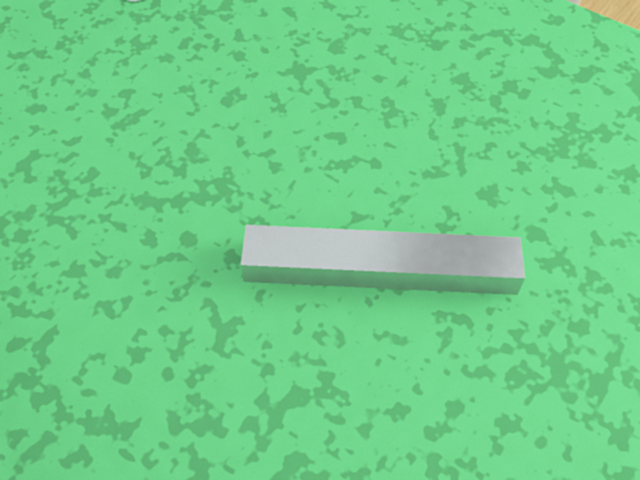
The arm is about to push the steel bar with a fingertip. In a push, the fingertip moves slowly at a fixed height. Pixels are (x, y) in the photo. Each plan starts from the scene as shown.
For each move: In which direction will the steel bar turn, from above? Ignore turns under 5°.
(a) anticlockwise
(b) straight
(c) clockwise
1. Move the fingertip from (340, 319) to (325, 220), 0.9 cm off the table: c
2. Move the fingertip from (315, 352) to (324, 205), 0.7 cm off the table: c
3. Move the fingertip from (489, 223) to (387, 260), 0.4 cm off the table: c
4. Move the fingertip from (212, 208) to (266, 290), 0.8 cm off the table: a
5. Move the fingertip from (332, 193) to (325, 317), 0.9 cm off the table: a
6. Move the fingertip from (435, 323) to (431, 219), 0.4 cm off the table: a
